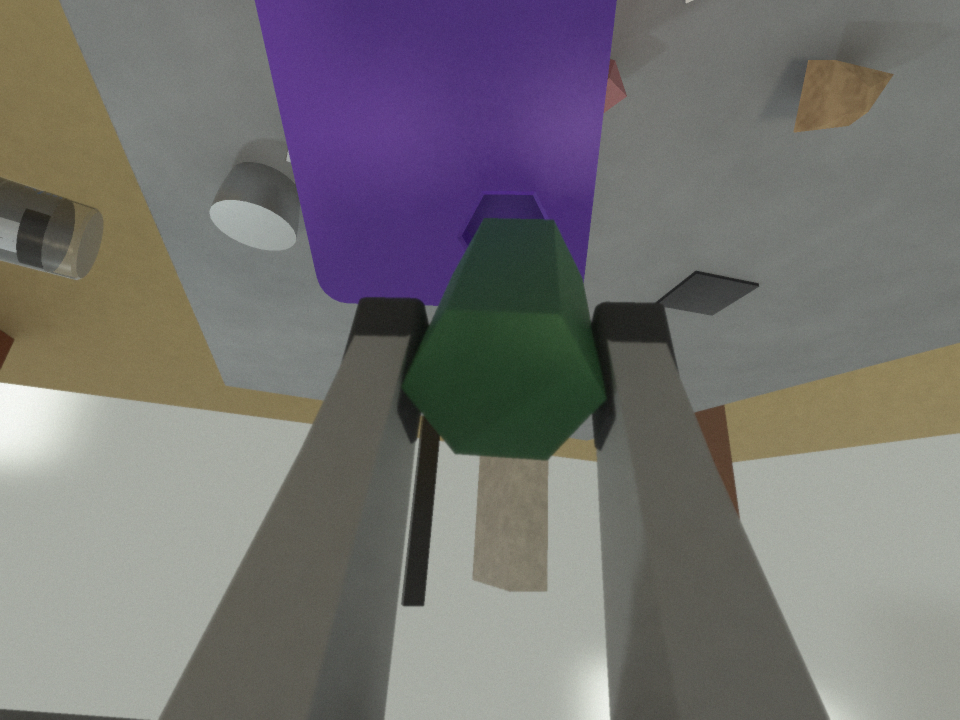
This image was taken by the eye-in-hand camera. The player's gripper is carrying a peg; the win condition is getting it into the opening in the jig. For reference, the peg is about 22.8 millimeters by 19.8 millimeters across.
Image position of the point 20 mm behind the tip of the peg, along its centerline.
(509,329)
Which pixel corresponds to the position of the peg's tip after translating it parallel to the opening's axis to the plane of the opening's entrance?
(519,220)
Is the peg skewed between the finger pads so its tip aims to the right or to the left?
right
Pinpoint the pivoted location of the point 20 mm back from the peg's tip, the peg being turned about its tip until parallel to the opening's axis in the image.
(514,328)
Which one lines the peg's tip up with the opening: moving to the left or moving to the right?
left
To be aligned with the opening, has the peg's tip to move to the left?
yes
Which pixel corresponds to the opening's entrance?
(507,237)
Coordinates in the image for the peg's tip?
(516,275)
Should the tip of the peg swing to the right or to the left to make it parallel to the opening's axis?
left
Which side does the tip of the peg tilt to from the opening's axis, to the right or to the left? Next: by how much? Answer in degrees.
1.8° right
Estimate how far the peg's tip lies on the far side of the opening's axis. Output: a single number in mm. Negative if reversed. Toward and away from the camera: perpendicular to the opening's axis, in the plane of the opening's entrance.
-4.5
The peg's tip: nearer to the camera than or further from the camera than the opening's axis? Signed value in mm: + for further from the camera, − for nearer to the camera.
-4.5
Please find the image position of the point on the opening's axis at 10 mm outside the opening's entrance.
(505,250)
